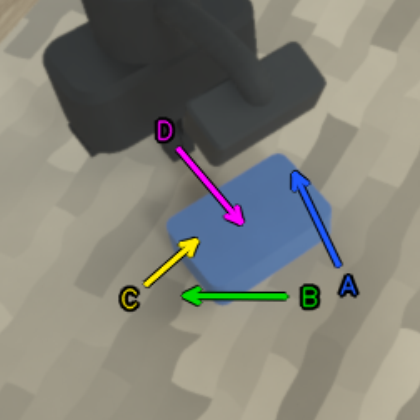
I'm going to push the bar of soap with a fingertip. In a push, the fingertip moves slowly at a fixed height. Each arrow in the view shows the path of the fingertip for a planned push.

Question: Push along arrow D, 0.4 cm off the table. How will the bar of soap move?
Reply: It slides along with almost no turn.
